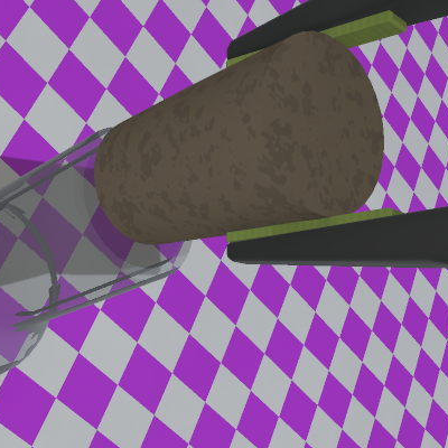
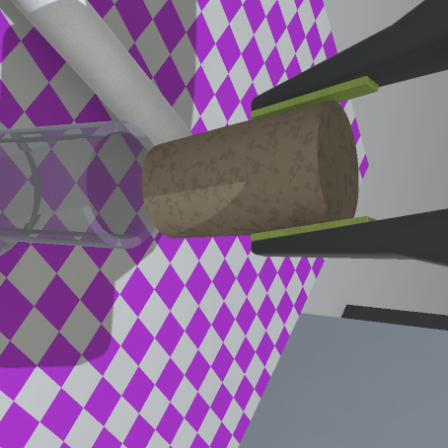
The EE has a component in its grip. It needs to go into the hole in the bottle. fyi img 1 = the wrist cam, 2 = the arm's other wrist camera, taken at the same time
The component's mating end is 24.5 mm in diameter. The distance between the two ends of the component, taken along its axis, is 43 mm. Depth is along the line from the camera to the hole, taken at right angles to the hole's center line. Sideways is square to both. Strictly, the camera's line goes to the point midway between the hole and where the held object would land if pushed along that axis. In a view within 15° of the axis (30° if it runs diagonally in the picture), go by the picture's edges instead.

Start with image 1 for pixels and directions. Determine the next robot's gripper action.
Tilt the component's back end 5 degrees toward the top of the picture and 7 degrees to the far side, pivoting on its leading end. Shift the component 2.7 mm toward the bottom of the picture and 4.9 mm to the far side. Then push it straight in.

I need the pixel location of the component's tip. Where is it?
[146, 182]

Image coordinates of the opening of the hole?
[136, 203]

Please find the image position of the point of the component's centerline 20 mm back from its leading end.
[219, 159]

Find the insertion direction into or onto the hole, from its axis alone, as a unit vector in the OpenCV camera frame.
[-0.69, 0.14, 0.71]

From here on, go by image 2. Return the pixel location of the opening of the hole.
[125, 186]

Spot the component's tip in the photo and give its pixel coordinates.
[169, 191]

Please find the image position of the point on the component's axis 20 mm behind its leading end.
[242, 180]

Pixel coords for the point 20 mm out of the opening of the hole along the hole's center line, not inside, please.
[190, 186]

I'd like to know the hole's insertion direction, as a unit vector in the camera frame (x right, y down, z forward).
[-0.83, -0.14, 0.54]

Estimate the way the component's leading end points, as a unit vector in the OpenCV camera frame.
[-0.88, 0.00, 0.48]

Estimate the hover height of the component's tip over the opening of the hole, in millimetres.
9.3 mm

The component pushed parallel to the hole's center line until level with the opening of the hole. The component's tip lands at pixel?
[140, 191]

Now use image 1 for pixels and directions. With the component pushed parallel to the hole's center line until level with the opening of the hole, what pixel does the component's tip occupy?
[113, 198]
